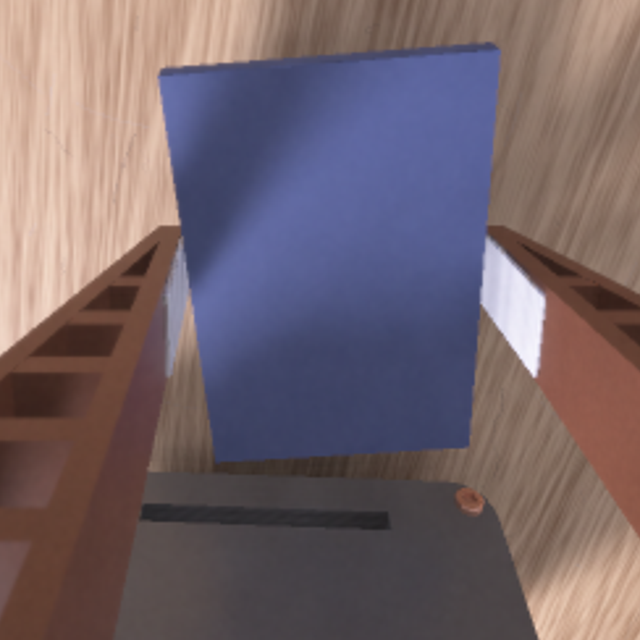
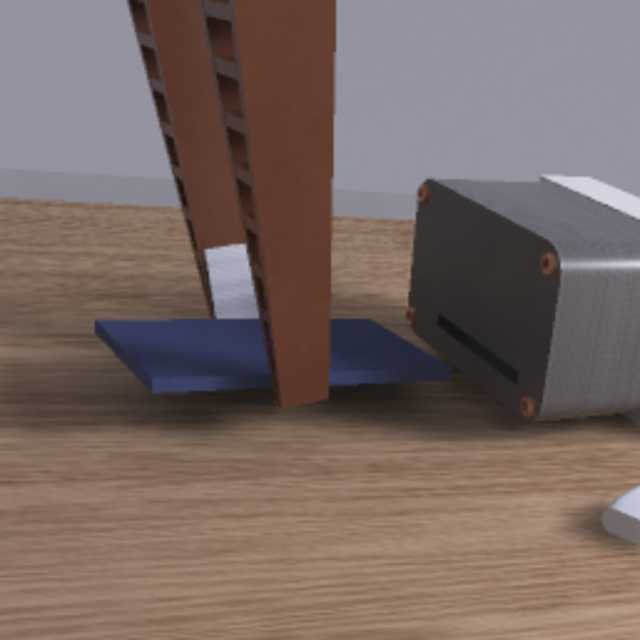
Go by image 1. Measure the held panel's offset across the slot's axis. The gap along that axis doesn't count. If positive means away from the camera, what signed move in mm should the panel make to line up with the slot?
-5.7 mm
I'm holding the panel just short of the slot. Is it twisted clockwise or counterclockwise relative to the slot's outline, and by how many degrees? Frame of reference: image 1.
Counterclockwise, 2.7 degrees.
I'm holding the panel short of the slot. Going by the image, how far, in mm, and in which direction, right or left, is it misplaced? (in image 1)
15.5 mm, right
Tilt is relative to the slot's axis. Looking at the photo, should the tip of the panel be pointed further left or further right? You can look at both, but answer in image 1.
It should be pointed further left.
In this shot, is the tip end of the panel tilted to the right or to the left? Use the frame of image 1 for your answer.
It's tilted to the right.
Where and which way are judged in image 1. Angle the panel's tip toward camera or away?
toward
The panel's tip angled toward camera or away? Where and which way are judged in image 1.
away
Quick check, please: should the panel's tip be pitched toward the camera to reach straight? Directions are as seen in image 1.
Yes
